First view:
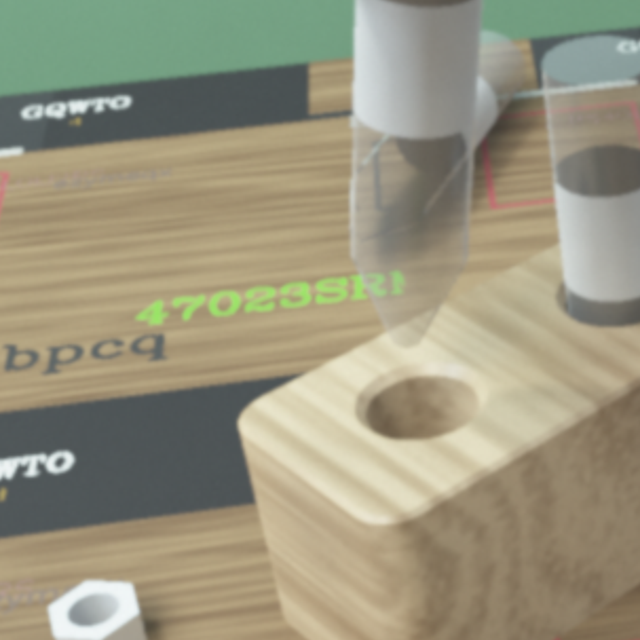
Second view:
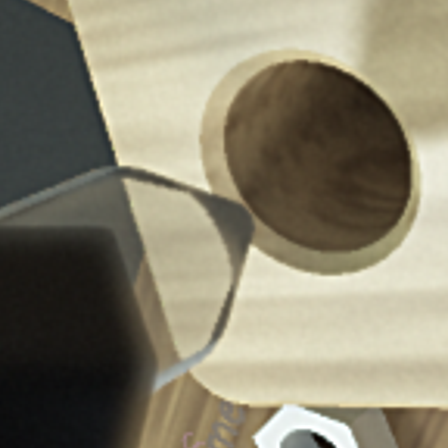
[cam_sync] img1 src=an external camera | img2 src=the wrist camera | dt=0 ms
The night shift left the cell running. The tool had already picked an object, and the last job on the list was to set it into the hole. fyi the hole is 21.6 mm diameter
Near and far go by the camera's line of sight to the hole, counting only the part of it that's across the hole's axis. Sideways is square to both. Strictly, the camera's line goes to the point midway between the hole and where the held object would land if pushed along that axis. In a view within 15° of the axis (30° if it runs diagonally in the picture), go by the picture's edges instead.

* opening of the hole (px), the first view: [421, 400]
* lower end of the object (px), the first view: [406, 340]
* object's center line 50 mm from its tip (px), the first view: [415, 97]
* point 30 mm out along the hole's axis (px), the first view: [399, 266]
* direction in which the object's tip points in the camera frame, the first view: [-0.14, 0.82, 0.56]
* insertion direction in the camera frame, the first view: [0.03, 0.80, 0.59]
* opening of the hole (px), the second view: [305, 164]
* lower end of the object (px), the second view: [230, 225]
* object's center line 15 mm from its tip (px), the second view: [152, 264]
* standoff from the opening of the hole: 14 mm
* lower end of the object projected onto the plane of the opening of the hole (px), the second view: [304, 172]
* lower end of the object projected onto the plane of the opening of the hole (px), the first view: [416, 401]
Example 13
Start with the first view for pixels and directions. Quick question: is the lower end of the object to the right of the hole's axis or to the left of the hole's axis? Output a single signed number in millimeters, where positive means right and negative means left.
-1
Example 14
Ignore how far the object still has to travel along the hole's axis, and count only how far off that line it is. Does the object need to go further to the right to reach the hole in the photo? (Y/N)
Y
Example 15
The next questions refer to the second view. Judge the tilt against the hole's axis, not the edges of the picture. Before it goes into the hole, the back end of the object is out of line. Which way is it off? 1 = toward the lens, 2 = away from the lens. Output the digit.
1
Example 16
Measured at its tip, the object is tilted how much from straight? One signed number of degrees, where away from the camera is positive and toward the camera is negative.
+8°
